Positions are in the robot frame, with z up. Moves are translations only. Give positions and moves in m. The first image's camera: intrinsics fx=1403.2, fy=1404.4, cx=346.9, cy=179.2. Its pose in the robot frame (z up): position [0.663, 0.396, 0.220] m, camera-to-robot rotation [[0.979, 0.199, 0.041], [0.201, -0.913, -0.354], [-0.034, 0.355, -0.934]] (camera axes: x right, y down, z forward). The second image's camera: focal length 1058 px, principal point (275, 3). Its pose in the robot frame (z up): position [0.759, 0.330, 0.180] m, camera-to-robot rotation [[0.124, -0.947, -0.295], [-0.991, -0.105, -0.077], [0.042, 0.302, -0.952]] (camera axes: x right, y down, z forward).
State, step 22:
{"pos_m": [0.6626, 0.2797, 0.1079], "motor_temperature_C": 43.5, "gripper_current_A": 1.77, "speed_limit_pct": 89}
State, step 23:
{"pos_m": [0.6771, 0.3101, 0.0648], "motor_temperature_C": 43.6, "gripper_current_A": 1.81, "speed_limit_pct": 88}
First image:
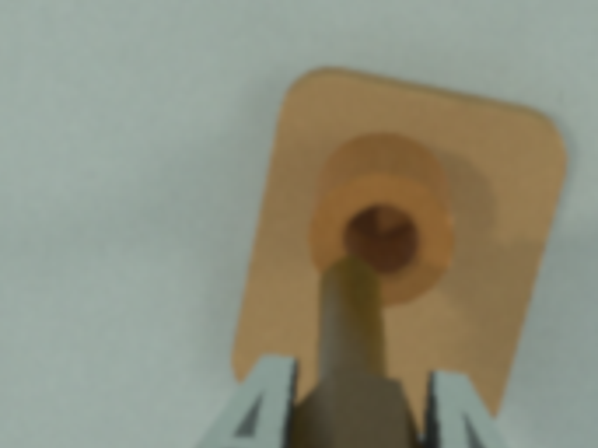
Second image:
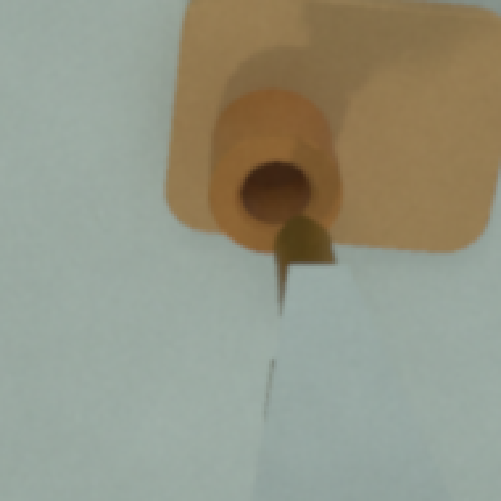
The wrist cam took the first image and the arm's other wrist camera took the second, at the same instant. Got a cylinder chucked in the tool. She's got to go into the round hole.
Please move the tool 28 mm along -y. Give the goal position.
[0.6771, 0.2821, 0.0648]

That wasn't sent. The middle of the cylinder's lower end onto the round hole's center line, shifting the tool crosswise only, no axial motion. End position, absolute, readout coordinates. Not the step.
[0.6811, 0.3144, 0.0648]
